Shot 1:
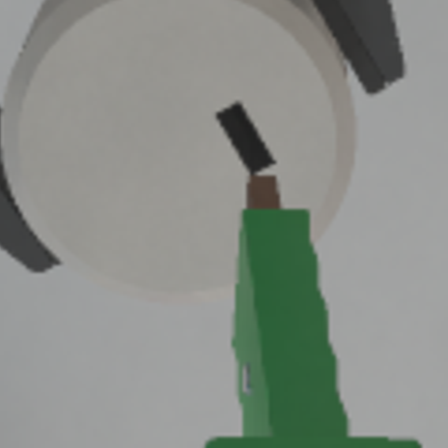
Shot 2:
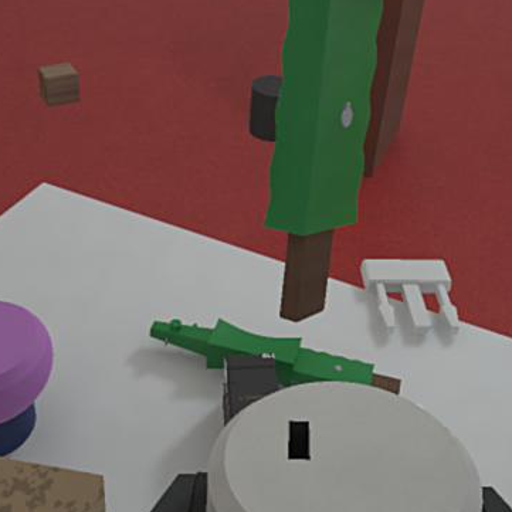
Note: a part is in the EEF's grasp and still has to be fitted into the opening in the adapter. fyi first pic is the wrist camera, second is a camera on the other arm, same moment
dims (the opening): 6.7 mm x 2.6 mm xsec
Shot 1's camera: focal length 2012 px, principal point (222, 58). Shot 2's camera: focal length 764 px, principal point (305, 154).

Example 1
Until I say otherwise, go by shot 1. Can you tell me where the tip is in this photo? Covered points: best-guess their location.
(259, 206)

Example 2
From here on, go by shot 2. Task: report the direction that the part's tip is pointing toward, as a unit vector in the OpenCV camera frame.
[-0.11, 0.99, 0.11]

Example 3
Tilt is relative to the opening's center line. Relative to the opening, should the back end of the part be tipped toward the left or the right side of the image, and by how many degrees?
Toward the left side, 2 degrees

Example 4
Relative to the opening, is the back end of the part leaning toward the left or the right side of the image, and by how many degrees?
Toward the right side, 2 degrees

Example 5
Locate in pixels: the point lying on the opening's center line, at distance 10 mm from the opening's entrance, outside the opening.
(304, 370)

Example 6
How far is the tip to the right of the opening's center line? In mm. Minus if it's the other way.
-1

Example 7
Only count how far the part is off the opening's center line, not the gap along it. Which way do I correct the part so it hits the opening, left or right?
right

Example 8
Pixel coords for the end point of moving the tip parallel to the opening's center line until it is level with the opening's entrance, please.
(293, 432)

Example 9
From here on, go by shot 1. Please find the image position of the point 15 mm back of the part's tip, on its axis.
(274, 312)

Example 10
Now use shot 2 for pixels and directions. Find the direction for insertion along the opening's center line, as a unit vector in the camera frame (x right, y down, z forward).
[-0.07, 0.94, 0.34]

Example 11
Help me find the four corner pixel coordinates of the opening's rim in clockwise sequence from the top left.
(288, 420), (309, 421), (310, 460), (288, 459)

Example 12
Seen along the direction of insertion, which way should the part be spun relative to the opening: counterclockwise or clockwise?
It should be spun counterclockwise.

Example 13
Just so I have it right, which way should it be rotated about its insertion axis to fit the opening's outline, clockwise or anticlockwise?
Anticlockwise

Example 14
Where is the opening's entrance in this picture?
(299, 439)

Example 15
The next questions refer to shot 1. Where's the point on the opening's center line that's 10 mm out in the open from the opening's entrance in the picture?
(245, 173)

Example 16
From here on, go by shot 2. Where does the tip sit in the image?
(302, 314)

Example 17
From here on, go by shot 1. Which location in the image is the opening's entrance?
(245, 138)

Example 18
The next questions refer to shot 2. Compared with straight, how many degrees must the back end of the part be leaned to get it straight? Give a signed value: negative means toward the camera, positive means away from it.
-14°

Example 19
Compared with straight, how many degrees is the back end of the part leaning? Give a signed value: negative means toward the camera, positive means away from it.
+14°

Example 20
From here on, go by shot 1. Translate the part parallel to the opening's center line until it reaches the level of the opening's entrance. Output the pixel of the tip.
(258, 145)

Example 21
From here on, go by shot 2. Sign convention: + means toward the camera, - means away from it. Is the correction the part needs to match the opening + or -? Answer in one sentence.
The correction is +.

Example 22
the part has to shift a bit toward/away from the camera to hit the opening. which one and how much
toward, 1 mm

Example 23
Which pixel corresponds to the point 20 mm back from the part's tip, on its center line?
(321, 142)

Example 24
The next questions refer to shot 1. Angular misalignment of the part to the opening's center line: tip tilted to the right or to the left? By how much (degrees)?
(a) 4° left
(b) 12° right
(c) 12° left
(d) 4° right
a

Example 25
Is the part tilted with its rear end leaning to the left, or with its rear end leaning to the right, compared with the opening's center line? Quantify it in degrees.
Right, 4°
